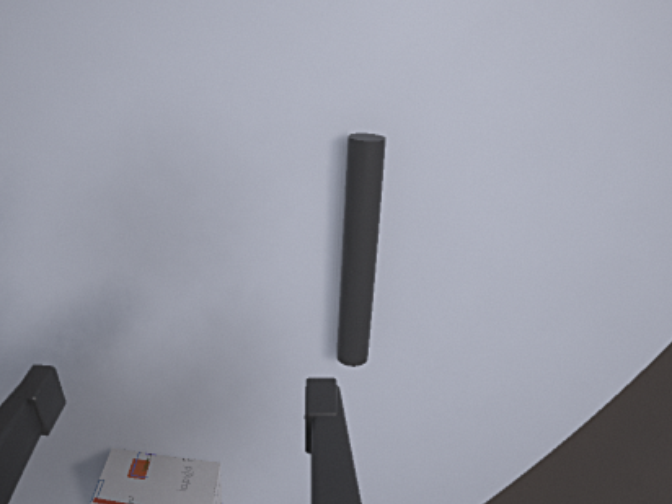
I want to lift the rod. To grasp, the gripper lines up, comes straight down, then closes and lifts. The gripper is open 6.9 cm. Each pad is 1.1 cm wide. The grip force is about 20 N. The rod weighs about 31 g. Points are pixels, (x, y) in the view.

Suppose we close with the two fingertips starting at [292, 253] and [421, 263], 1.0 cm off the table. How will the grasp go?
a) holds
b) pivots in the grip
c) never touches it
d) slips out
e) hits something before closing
a
